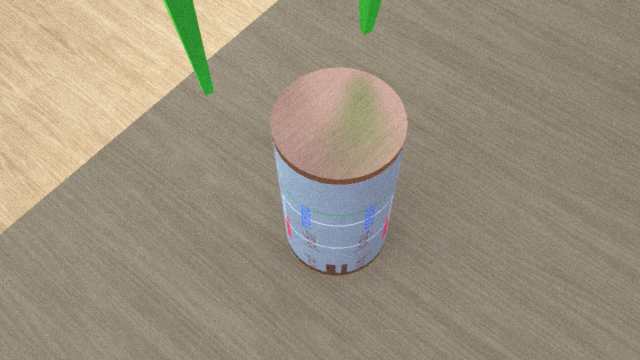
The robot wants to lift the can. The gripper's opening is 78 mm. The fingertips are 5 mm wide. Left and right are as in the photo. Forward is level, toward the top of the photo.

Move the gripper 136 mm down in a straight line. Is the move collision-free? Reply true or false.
false
